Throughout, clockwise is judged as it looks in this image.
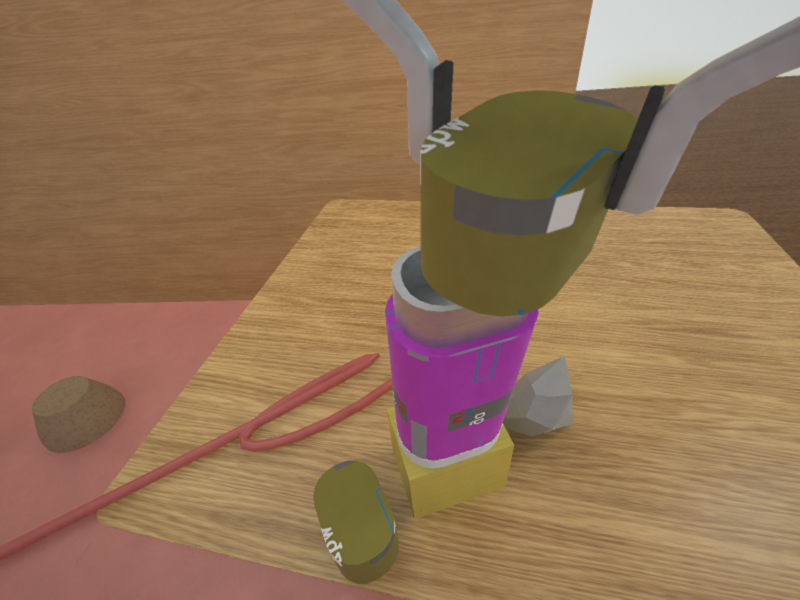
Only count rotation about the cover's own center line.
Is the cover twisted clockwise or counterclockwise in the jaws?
Clockwise
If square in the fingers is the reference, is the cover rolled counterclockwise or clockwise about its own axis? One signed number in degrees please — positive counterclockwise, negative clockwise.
-11
